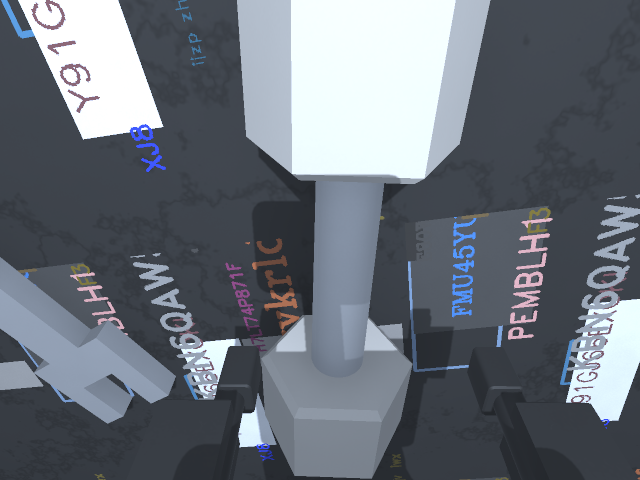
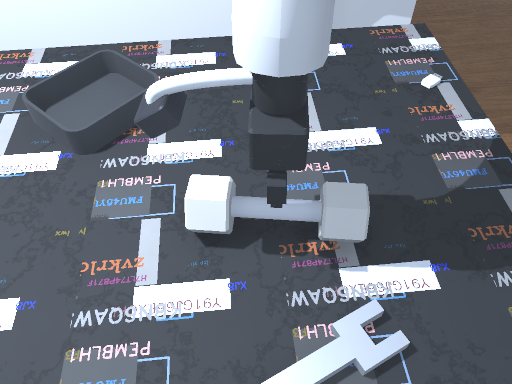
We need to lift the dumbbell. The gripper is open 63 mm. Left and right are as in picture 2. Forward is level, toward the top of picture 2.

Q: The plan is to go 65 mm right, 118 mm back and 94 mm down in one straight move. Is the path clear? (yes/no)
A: no
